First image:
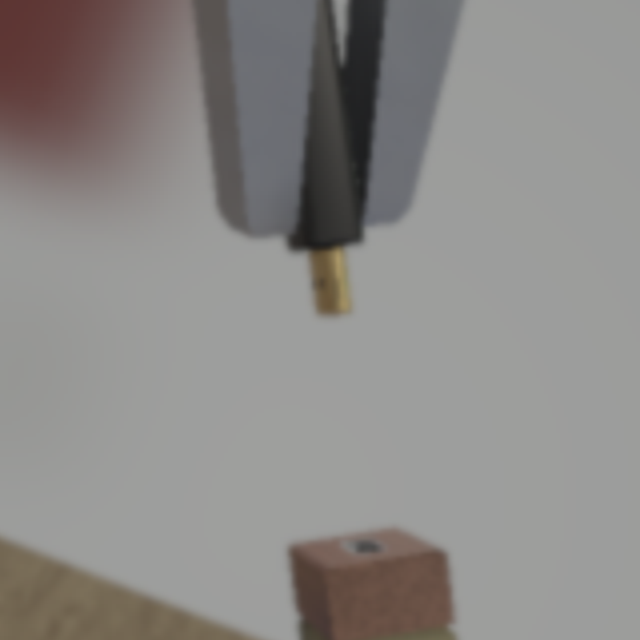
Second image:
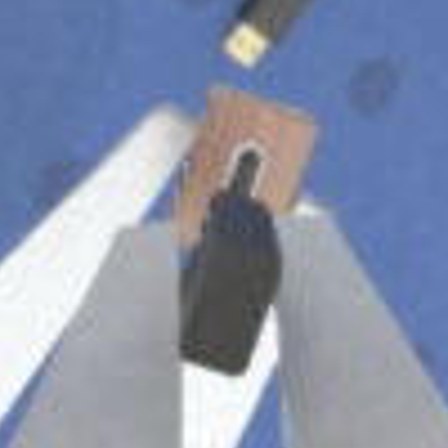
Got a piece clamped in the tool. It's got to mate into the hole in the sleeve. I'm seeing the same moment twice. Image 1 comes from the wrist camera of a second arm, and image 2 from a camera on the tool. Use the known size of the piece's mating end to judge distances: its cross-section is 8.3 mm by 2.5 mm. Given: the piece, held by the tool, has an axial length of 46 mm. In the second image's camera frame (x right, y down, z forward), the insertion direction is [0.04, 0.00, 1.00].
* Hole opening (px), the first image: [363, 546]
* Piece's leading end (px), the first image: [334, 314]
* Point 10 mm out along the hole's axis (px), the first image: [352, 456]
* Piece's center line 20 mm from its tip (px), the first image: [309, 126]
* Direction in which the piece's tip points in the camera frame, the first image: [0.13, 0.98, 0.14]
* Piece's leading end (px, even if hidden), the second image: [226, 237]
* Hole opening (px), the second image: [241, 183]
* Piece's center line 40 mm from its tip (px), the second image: [229, 298]
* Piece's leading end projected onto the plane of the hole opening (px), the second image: [224, 209]
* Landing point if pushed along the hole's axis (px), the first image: [363, 552]
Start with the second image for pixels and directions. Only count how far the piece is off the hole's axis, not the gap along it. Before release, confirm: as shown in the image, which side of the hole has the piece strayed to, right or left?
Left
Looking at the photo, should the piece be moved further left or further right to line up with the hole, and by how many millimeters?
Further right, 2 mm
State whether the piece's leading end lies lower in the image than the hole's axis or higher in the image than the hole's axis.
Lower
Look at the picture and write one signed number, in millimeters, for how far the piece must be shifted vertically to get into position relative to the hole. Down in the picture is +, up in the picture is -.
-3 mm
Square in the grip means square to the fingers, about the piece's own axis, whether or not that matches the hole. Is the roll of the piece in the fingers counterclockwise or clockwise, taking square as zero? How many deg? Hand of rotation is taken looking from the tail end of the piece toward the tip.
Clockwise, 22.1 deg
